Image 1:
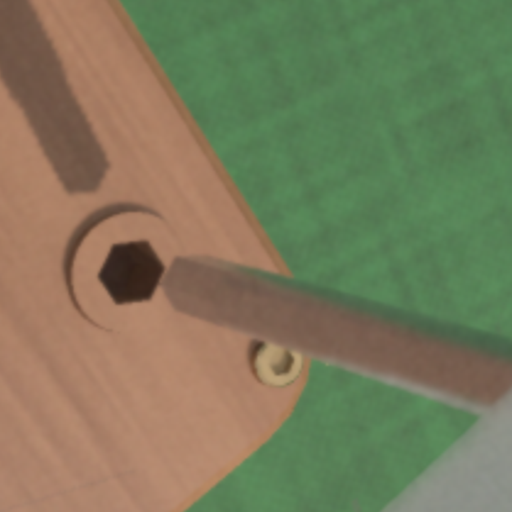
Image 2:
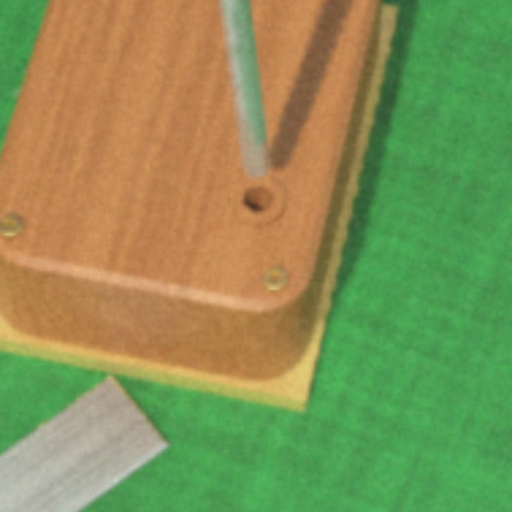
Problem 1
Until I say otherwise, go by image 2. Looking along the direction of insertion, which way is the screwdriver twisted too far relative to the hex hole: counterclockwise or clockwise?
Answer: clockwise

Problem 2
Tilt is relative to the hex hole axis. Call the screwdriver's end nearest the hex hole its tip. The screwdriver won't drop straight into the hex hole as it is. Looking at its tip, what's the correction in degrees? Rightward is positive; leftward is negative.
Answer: -4°

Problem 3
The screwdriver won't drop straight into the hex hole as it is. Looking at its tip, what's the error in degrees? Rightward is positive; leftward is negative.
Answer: +4°

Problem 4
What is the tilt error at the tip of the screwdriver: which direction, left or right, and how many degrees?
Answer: Right, 4°
